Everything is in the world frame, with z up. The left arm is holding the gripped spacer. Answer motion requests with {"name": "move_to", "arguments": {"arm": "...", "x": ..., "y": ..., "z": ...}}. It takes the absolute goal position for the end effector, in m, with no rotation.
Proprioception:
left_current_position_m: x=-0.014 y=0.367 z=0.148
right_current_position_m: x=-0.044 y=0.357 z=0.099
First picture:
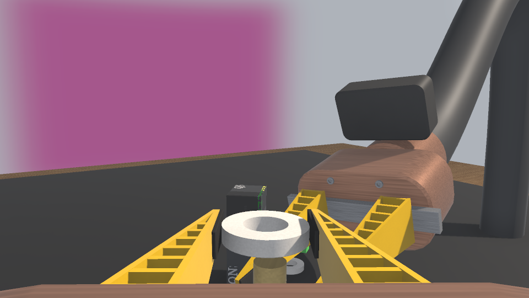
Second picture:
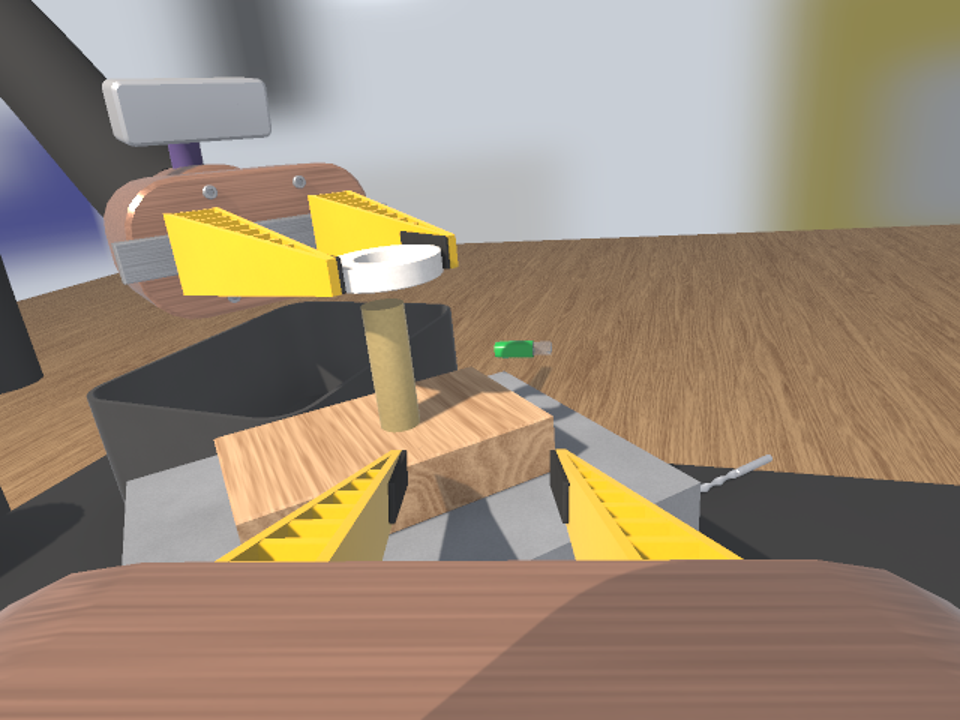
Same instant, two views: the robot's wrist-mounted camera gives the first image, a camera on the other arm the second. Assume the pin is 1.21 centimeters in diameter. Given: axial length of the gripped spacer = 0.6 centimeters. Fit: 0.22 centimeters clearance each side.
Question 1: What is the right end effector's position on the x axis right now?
-0.044
